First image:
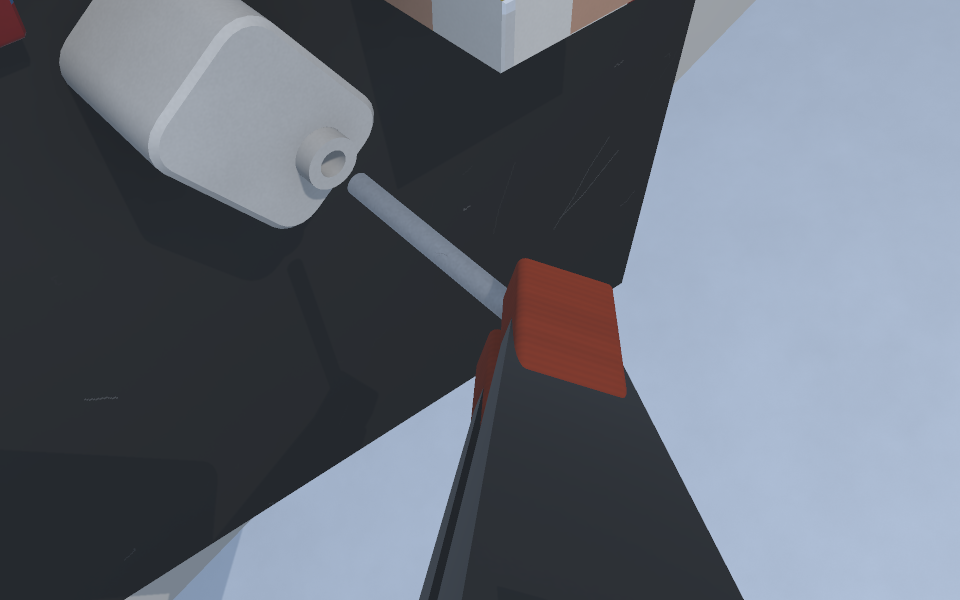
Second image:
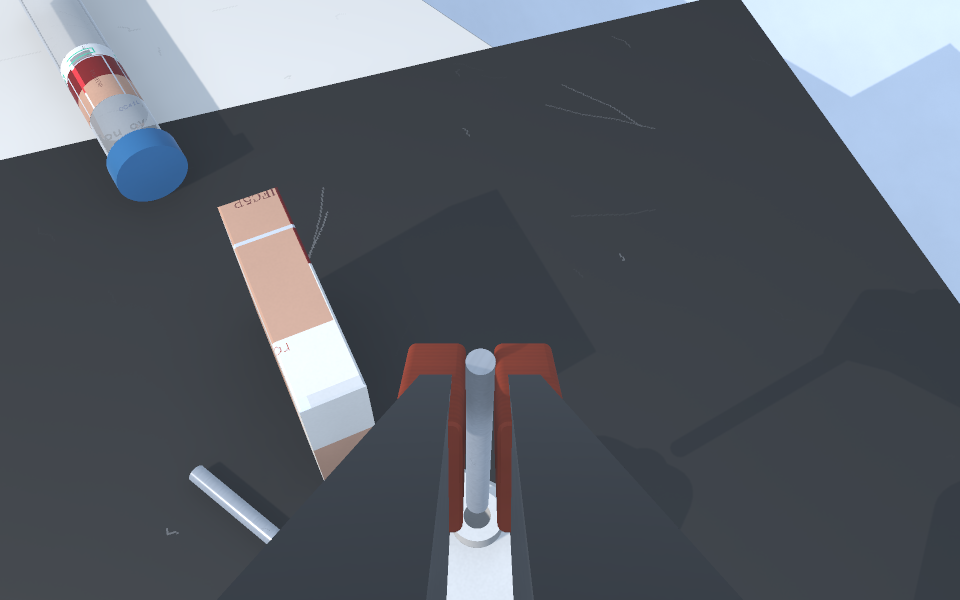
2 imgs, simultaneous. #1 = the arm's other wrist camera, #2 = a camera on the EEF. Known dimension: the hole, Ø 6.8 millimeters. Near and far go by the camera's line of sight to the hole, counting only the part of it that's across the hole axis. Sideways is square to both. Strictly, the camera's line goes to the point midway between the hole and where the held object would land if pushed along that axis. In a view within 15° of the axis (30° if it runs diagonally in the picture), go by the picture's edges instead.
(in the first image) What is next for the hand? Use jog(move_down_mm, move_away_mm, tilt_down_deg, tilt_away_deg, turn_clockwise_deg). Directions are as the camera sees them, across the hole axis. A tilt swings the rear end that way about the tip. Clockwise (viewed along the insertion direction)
jog(0.0, 0.0, -1, 0, 0)
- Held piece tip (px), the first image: x=357, y=183
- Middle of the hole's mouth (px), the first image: x=333, y=163
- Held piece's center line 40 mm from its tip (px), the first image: x=481, y=284
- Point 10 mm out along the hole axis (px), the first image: x=360, y=185
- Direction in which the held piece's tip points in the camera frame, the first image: [-0.67, -0.56, 0.48]
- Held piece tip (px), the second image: x=477, y=502
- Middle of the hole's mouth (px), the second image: x=477, y=515
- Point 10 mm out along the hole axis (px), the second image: x=477, y=500
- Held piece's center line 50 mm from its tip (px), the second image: x=479, y=410
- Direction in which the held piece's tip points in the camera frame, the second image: [-0.01, 0.54, 0.84]
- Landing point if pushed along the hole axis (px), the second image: x=477, y=515
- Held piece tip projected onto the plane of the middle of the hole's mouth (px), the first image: x=333, y=164
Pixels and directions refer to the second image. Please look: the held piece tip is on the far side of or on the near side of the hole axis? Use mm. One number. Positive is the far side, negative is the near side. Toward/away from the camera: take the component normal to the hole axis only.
0.0
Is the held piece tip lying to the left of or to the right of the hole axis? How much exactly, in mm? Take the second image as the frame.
Right, 0.1 mm
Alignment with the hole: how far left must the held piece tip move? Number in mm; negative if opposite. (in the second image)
+0.1
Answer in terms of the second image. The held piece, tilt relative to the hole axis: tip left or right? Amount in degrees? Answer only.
Left, 1°
